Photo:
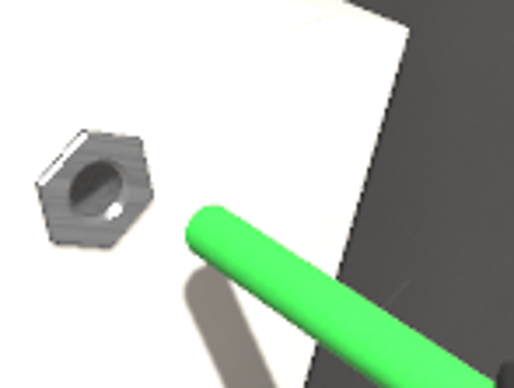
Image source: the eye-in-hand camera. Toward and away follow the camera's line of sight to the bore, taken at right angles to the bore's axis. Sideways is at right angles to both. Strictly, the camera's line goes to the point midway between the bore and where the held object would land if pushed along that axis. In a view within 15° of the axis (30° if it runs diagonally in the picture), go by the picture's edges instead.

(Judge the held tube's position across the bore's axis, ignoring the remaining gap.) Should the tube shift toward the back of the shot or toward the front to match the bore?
Toward the front

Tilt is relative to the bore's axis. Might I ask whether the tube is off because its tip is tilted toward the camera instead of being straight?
No
